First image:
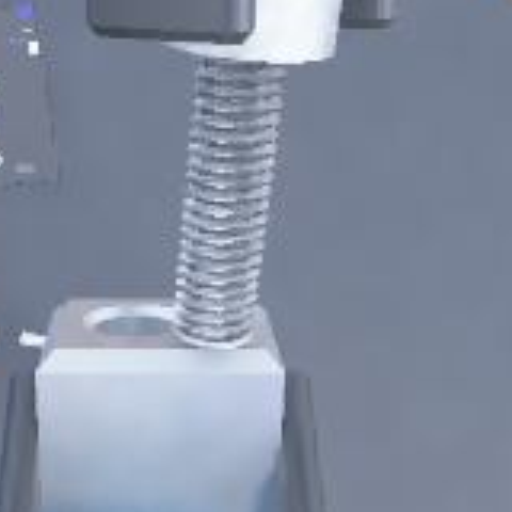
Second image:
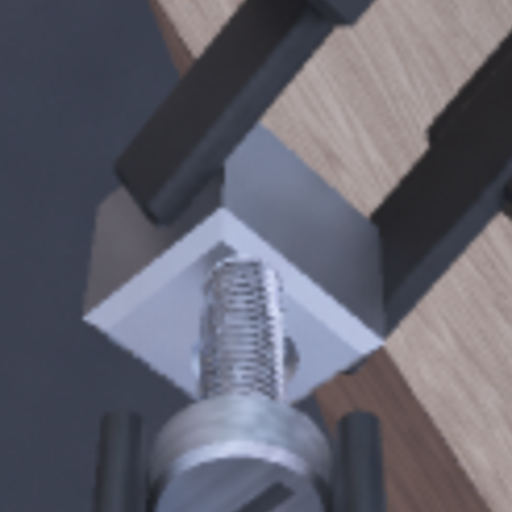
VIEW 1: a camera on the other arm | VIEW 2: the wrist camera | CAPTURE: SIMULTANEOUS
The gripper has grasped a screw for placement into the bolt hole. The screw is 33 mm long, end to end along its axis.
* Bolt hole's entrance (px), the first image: (136, 320)
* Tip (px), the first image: (212, 333)
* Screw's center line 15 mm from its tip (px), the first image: (228, 180)
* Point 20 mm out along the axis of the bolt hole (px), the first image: (134, 118)
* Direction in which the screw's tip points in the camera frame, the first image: [-0.08, 0.85, 0.52]
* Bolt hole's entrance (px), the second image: (244, 360)
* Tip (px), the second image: (243, 288)
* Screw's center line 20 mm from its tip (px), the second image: (241, 416)
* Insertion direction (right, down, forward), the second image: [0.03, -0.79, 0.62]
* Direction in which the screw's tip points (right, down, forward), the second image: [0.02, -0.70, 0.71]
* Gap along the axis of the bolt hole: 1 mm
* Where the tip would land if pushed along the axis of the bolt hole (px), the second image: (243, 282)
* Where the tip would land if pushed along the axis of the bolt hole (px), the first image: (211, 341)

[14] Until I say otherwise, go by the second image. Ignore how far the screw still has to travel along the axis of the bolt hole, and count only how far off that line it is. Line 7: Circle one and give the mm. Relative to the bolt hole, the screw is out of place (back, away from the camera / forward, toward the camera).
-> Forward, toward the camera, 10 mm

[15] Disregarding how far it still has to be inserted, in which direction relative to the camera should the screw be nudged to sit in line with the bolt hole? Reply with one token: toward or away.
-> away

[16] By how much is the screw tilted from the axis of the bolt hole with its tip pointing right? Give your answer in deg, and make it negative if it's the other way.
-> -1

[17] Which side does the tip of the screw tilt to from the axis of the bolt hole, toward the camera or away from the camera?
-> Away

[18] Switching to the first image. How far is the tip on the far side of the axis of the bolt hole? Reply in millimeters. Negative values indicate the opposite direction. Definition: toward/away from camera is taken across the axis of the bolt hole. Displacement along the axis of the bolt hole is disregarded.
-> -7

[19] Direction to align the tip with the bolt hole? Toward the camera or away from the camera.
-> Away
